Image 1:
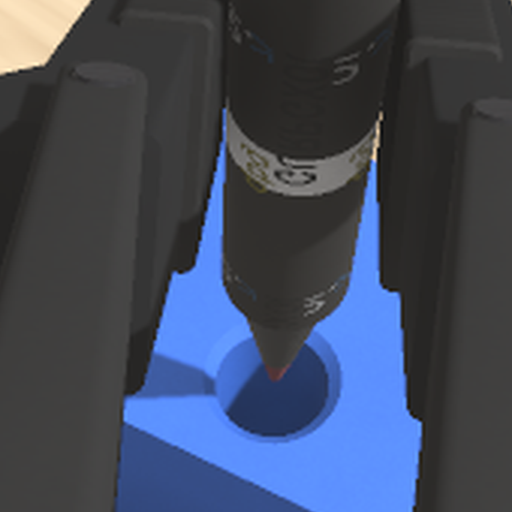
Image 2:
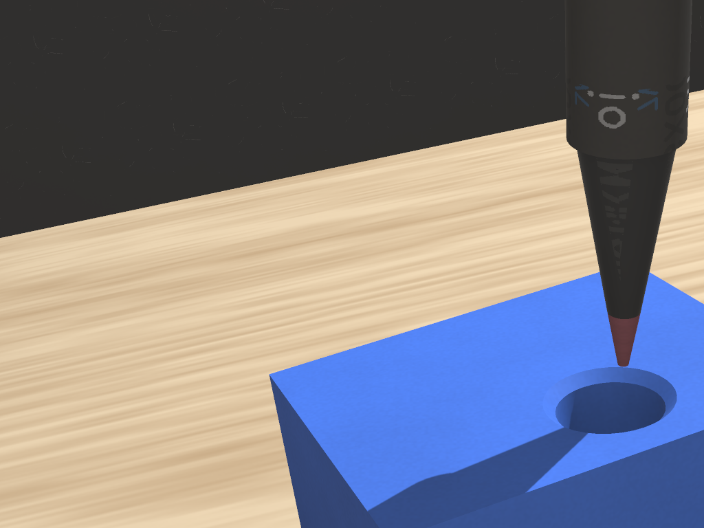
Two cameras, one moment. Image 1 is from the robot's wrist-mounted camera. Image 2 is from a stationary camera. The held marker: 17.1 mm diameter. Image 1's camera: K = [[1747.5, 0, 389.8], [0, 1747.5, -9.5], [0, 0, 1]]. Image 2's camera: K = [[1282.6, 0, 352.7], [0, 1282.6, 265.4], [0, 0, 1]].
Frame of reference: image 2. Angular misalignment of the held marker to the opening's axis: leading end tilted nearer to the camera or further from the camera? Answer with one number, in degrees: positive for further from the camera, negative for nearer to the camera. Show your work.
If it were straight, the held marker would be seen about 62° from end-on
It's seen about 58° from end-on
Its tail end leans 62 - 58 = 4° nearer to the camera, so its leading end points further from the camera
So: 4

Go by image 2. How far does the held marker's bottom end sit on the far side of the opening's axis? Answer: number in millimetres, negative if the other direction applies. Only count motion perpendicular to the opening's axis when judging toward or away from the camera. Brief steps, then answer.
Image 2: leading end at (623, 363), opening at (609, 399)
Image 1: leading end at (275, 376), opening at (272, 378)
Let g be the gap along the axis, d the offset away from image 2's camera, and s the offset to the right in image 2
s ≈ 2.7 mm
In image 2 it looks 5.3 mm out along the axis: 0.87 g + 0.5 d = 5.3
In image 1 it looks 0.3 mm across the axis (right is positive): 0.77 d + 0.64 s = 0.3
Solving: g = 7.2 mm, d = -1.9 mm
So: -1.9
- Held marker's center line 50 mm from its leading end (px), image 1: (290, 231)
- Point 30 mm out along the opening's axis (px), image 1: (281, 280)
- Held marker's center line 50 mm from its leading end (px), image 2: (627, 60)
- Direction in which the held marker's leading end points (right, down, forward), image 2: [0.08, 0.88, 0.46]
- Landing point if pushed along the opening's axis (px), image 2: (626, 403)
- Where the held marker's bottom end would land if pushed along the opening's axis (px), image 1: (273, 398)

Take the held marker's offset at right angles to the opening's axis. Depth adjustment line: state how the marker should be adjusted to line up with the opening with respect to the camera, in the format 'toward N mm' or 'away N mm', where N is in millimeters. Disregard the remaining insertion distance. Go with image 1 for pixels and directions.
away 3.2 mm

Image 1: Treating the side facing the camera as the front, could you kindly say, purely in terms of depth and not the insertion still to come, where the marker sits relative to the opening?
In front of it
